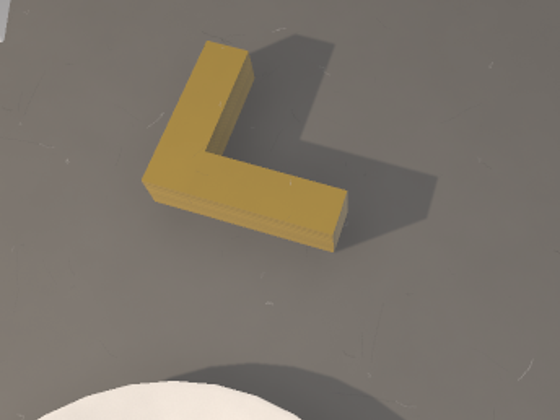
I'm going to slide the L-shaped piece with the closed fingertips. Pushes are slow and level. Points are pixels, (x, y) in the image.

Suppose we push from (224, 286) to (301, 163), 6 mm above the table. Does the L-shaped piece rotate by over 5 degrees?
Yes
